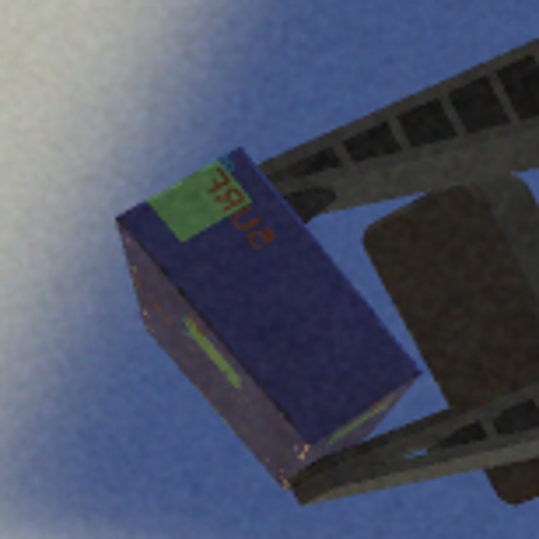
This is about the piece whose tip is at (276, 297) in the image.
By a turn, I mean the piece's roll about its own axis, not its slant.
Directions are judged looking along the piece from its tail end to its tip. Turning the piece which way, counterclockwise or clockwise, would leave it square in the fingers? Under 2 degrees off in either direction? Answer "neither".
counterclockwise
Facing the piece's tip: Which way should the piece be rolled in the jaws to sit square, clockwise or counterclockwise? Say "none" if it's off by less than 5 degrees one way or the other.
clockwise
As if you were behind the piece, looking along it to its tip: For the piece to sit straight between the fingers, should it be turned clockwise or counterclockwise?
counterclockwise
